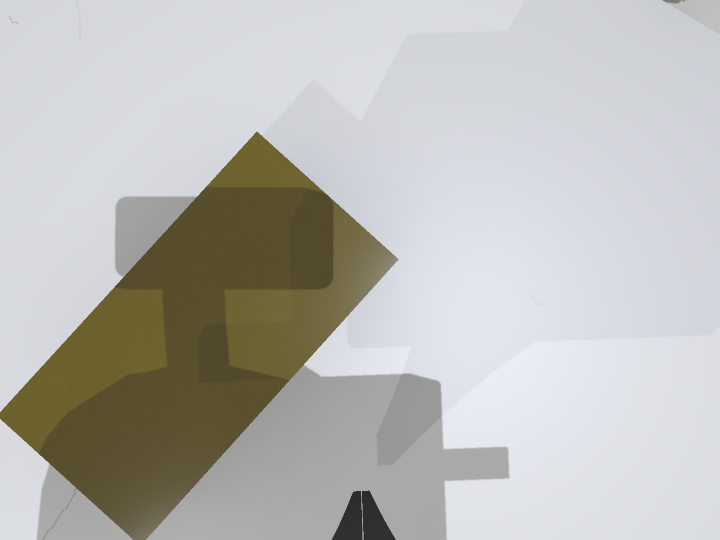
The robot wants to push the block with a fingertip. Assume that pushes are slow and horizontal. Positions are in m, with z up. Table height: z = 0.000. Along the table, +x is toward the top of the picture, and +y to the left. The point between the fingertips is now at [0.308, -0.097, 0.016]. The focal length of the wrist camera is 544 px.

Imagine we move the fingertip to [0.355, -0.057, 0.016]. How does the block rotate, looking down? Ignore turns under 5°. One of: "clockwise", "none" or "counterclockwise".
none

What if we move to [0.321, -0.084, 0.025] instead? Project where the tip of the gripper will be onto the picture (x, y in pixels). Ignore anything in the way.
[314, 469]
